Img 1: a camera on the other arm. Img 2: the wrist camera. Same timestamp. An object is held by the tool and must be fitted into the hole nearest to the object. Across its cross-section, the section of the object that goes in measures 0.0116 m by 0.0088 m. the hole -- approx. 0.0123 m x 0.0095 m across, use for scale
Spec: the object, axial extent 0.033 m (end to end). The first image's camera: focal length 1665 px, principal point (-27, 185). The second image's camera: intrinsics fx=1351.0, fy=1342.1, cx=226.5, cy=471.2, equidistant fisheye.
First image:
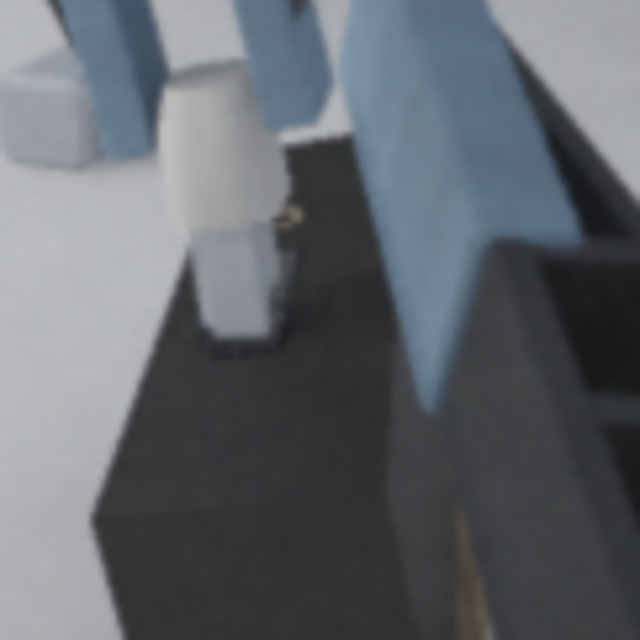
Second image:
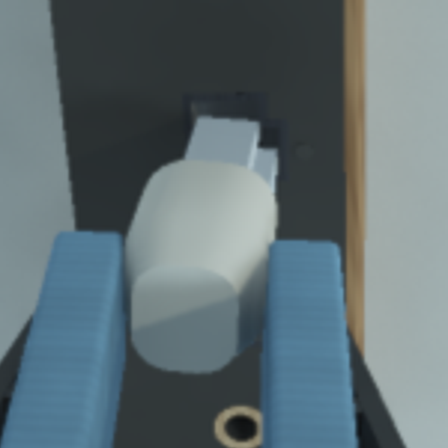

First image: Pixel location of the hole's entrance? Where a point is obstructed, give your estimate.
(252, 331)

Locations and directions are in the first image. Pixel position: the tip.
(250, 317)

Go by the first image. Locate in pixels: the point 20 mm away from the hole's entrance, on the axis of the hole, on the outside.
(217, 187)

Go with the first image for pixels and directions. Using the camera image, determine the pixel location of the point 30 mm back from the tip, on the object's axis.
(212, 95)

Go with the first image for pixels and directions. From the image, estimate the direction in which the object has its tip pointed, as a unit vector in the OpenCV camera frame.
[0.21, 0.93, 0.30]

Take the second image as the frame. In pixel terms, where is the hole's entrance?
(227, 150)

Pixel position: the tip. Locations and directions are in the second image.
(226, 165)

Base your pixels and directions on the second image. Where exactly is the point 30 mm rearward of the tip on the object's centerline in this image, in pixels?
(188, 304)

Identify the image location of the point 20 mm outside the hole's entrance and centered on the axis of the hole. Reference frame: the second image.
(215, 235)

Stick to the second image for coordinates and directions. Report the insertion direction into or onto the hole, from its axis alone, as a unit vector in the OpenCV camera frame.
[0.06, -0.63, 0.78]

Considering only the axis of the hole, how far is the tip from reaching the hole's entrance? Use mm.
1.5 mm

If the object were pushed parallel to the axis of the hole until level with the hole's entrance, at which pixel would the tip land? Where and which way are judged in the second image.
(227, 159)

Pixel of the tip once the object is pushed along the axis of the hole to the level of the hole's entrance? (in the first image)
(253, 328)

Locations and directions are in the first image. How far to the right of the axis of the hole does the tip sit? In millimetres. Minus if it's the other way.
+0.2

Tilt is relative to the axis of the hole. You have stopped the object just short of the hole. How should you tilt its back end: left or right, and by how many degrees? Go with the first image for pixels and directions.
Left, 3°

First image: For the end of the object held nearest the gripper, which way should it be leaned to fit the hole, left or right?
left

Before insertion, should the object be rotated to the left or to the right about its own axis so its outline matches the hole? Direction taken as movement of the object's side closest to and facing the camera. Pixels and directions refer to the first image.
Right
